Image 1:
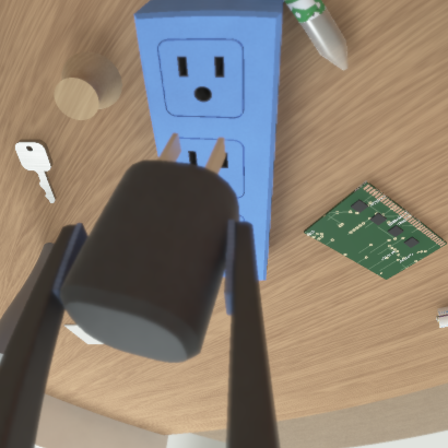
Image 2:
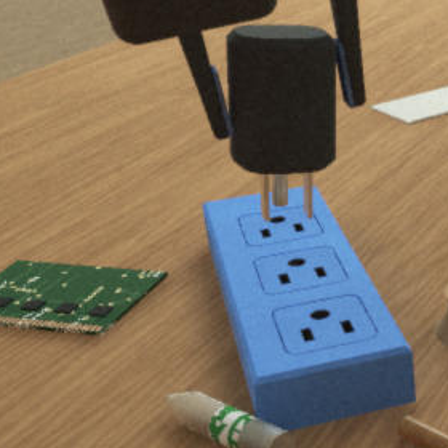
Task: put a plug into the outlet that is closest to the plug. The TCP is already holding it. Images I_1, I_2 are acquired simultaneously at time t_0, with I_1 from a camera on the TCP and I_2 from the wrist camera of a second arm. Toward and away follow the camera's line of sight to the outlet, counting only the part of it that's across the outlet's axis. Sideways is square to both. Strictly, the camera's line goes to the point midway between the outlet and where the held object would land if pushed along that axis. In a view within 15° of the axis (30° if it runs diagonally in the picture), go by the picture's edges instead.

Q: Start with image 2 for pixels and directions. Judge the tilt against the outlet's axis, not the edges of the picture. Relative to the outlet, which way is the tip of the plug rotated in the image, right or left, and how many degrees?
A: Left, 6.1 degrees
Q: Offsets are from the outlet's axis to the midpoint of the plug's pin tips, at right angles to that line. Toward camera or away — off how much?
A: 3.9 mm away from the camera.
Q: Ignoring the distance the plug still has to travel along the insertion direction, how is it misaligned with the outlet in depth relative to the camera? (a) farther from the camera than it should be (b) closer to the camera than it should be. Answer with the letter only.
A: a
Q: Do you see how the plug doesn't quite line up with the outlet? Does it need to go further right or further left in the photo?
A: It needs to go further right.
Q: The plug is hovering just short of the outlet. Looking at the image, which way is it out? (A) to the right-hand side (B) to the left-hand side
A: B
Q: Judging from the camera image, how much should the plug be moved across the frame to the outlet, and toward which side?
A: 7.9 mm toward the right
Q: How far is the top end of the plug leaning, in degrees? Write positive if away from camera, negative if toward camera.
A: +3.2°
